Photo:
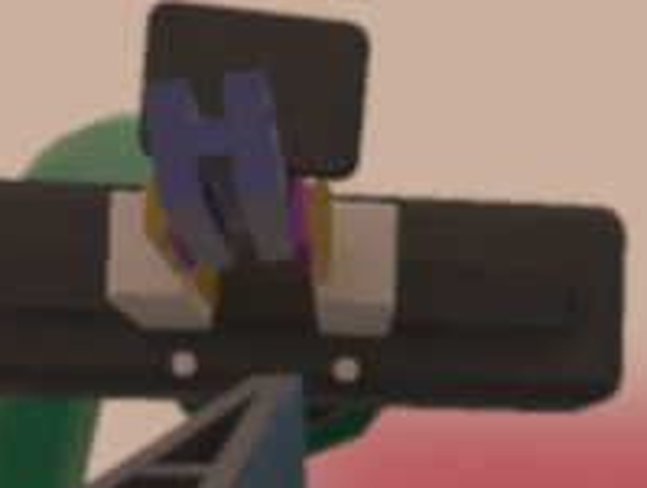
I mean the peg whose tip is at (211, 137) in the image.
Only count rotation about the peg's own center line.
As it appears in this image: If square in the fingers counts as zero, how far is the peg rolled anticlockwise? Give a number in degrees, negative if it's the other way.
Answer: +10
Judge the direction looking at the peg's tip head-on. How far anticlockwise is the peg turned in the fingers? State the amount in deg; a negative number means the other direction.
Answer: +10
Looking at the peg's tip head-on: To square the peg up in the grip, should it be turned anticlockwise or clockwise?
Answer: Clockwise
